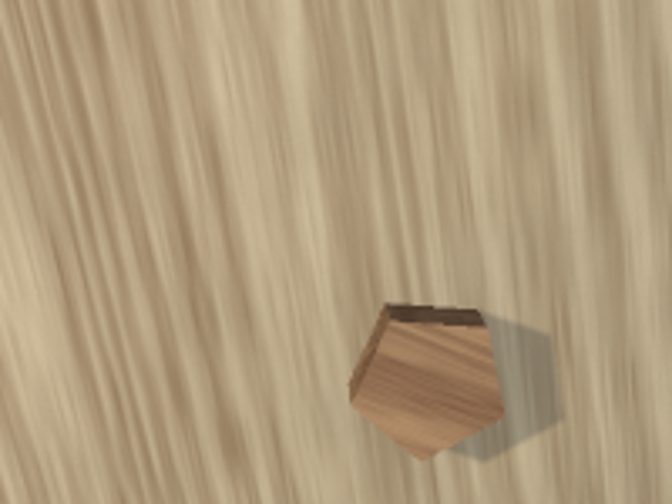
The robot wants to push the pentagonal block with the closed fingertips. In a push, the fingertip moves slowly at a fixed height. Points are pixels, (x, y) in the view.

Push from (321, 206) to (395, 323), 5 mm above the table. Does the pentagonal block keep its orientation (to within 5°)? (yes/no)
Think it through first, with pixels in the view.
In the view, it goes mostly down.
The center of mass is at (427, 376). Projected to the push's height, it's at (425, 371).
The push's line passes through the center of mass.
Pushing down, through the center of mass, slides it with almost no turn.
Answer: yes
